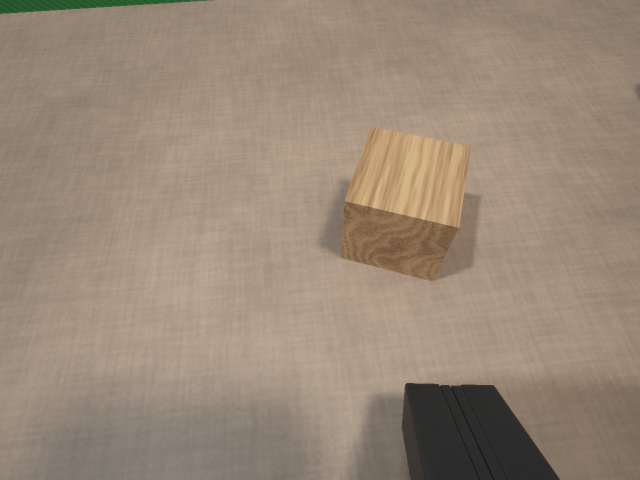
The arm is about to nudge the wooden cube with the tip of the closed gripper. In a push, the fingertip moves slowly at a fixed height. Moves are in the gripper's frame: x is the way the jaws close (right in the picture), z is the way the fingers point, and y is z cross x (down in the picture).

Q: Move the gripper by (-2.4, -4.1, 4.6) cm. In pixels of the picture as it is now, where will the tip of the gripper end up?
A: (345, 206)

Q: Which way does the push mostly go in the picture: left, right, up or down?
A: up

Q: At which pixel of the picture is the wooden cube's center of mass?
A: (402, 205)

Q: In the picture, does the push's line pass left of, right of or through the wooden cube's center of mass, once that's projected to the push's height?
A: Left of it

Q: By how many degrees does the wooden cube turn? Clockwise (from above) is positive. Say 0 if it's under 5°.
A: 30
